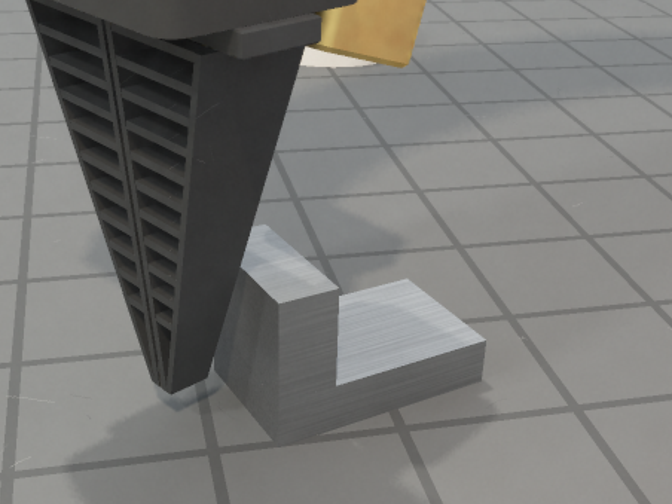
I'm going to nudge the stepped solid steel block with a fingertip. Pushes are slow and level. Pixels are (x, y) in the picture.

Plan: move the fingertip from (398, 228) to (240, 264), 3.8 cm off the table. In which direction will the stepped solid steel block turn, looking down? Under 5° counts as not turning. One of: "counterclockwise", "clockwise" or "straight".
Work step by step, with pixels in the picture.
In the picture, it goes mostly left.
The center of mass is at (323, 340). Projected to the push's height, it's at (325, 275).
The push's line passes above the center of mass.
Pushing left, above the center of mass, turns it counterclockwise.
Answer: counterclockwise
